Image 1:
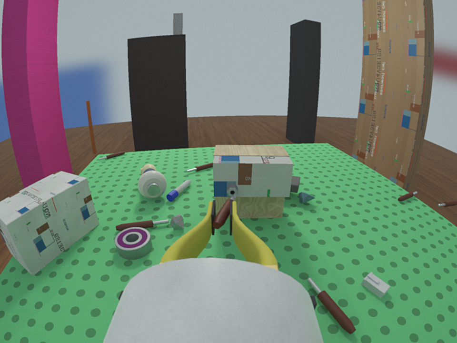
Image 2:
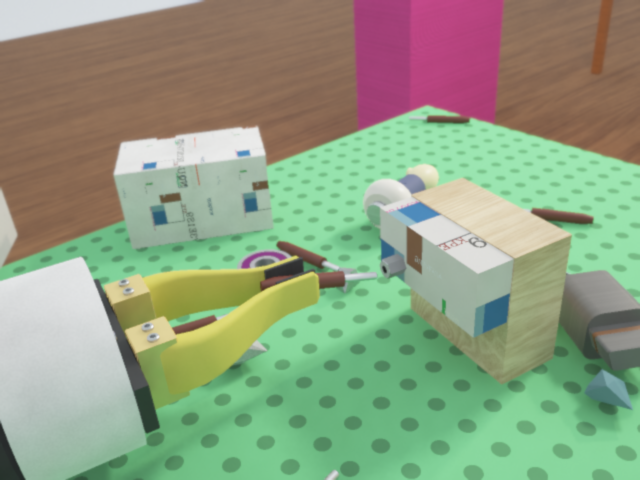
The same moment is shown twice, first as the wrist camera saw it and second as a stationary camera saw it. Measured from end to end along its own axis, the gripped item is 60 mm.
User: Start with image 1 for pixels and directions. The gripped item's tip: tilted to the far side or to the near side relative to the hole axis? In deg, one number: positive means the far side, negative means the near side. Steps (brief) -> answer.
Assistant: Tip at (234, 196)
50 mm back along its center line: (220, 219)
If it were straight, that would be at (235, 229)
The difference has a component of 8.7 px to the near side
At about 1.13 px/mm, that's 8.7 / 1.13 = 7.7 mm
Its rear end leans asin(7.7 / 50) = 9° that way, so its tip points to the far side
So: 9
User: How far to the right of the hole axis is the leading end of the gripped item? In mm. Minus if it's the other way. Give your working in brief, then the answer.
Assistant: Tip at (234, 196), hole at (232, 192)
Gap along the axis ≈ 6.1 mm
Pushed straight in, it lands at (234, 192)
Its miss has a component of 1.8 px right
Scale that way ≈ 1.09 px/mm
Offset = 1.8 / 1.09 = 1.7 mm
So: 1.7
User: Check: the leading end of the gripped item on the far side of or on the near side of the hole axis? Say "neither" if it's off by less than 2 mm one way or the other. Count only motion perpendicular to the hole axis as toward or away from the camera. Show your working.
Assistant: Image 1: tip at (234, 196), hole at (232, 192)
Image 2: tip at (376, 275), hole at (384, 269)
Let g be the gap along the axis, d the offset away from image 1's camera, and s the offset to the right in image 1
s ≈ 1.7 mm
In image 1 it looks 3.3 mm out along the axis: 0.47 g + 0.88 d - 0.01 s = 3.3
In image 2 it looks 4.9 mm out along the axis: 0.89 g + 0.28 d - 0.37 s = 4.9
Solving: g = 6.0 mm, d = 0.5 mm
So: neither
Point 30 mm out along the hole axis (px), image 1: (232, 209)
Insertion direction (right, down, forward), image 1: [0.01, -0.39, 0.92]
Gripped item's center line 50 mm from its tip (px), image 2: (280, 284)
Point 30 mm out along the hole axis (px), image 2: (334, 288)
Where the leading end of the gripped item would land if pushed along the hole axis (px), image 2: (386, 271)
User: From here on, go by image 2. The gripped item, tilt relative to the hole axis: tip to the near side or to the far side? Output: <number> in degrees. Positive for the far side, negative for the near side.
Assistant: -4
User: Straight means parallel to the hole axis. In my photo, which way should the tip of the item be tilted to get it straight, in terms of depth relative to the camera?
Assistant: Away from the camera
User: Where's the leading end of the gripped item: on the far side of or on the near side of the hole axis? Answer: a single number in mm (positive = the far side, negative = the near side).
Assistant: -1.0
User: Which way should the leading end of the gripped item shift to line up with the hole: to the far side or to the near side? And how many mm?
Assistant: Far side, 1.0 mm
